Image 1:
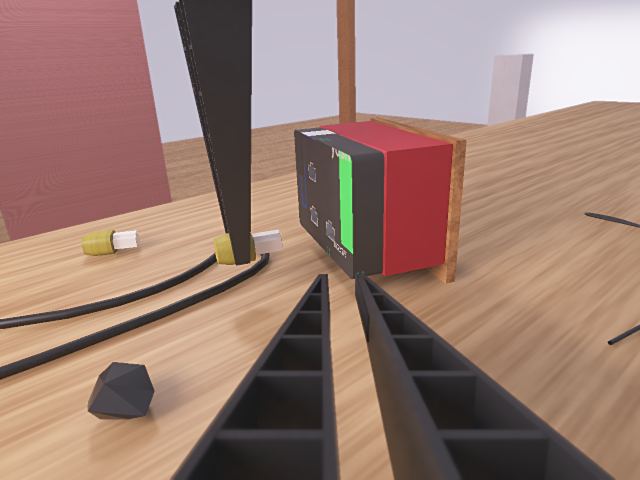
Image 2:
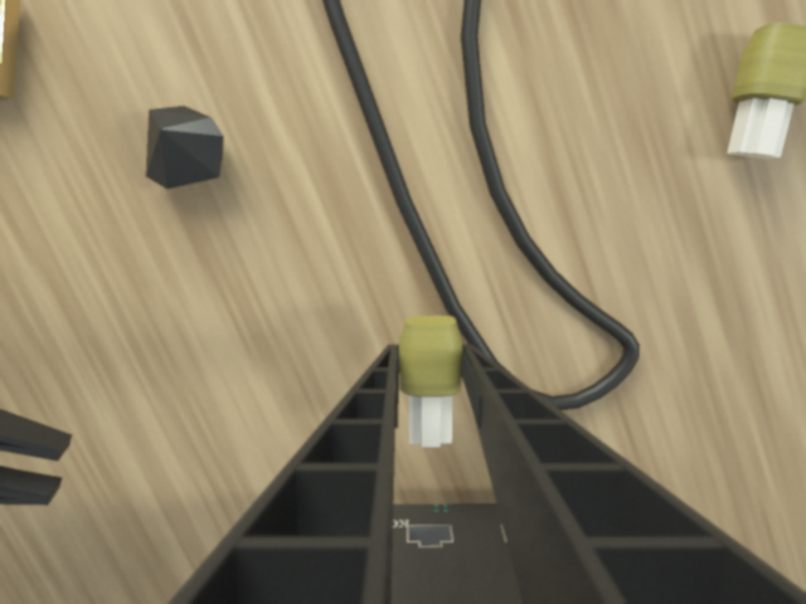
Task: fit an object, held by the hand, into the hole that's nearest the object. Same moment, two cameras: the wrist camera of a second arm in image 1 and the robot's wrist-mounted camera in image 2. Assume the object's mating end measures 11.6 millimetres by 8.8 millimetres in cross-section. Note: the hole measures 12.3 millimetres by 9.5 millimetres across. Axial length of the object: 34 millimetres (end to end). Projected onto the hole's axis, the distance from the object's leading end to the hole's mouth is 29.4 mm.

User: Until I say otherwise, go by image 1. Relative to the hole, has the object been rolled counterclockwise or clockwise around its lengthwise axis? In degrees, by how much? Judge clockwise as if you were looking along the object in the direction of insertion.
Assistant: 0.0°
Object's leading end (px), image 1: (279, 240)
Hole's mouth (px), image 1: (330, 232)
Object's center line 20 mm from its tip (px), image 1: (243, 246)
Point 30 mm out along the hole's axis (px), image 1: (278, 240)
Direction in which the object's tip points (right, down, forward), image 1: [0.94, -0.16, 0.30]
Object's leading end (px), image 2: (430, 438)
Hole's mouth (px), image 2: (429, 533)
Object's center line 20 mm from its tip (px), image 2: (430, 370)
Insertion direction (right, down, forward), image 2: [0.00, 0.98, 0.19]
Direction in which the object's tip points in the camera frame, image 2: [0.01, 0.98, 0.19]
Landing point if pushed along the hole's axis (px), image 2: (429, 533)
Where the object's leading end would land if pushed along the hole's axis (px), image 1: (330, 232)
